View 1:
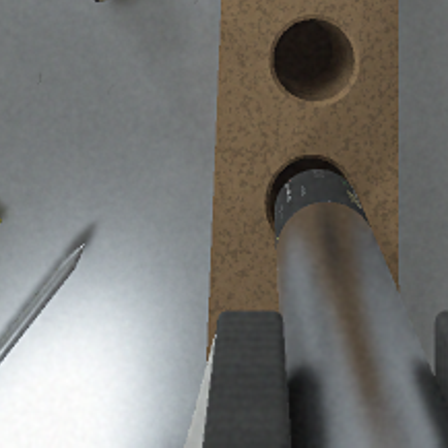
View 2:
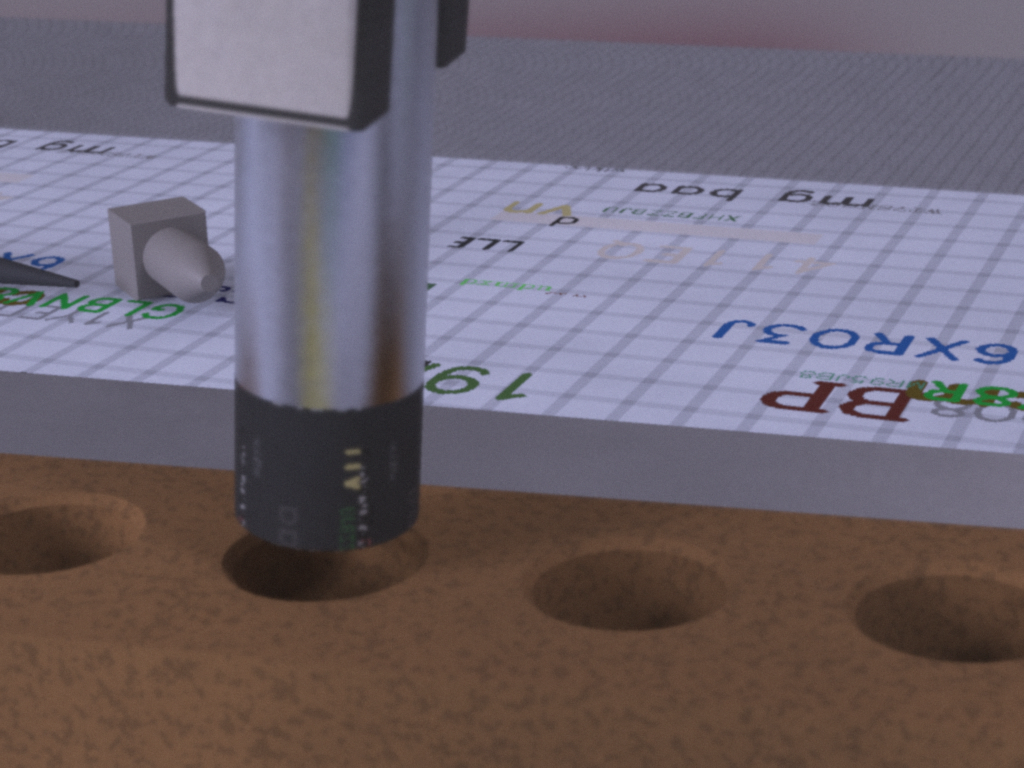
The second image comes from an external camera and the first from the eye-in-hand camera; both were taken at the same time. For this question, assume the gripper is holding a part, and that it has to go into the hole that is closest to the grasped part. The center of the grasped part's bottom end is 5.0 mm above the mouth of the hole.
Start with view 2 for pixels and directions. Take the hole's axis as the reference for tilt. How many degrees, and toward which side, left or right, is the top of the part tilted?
5 degrees, right
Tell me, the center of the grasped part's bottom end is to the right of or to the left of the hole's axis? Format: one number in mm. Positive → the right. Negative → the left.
0.5
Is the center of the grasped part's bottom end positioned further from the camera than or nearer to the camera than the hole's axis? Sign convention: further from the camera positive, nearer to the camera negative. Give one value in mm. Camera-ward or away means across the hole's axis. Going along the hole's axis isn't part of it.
0.7
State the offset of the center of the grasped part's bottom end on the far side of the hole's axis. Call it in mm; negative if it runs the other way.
0.7
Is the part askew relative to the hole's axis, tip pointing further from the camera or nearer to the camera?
Further
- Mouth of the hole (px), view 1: (311,203)
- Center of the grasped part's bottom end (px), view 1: (317,212)
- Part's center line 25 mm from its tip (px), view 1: (332,276)
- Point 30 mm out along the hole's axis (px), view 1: (328,263)
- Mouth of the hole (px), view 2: (325,555)
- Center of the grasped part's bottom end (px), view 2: (327,512)
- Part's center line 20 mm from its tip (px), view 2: (330,349)
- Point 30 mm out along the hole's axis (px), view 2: (307,307)
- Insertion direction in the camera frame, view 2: [0.04, 0.94, 0.35]
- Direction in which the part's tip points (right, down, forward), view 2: [-0.05, 0.93, 0.37]
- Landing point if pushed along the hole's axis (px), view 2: (330,552)
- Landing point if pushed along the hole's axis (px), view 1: (315,204)
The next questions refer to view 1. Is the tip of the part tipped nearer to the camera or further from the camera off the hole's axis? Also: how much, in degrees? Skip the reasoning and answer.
5 deg nearer
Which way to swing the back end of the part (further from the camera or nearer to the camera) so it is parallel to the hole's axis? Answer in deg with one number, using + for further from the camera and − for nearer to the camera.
-5
